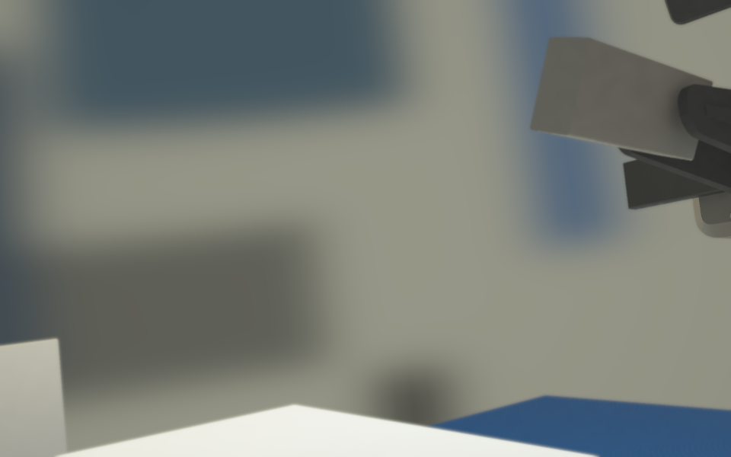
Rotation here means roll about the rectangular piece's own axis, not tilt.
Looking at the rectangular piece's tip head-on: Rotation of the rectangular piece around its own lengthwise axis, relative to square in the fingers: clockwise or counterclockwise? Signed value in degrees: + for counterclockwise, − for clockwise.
-23

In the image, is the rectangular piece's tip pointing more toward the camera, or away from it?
Toward
